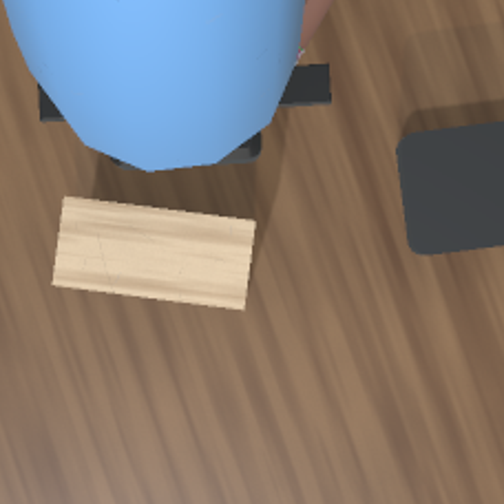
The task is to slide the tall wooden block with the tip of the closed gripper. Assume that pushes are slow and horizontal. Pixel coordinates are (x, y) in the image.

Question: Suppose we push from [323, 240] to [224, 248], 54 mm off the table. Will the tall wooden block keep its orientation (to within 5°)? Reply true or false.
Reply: true

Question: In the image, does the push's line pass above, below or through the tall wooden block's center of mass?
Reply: Through it

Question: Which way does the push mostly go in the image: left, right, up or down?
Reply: left
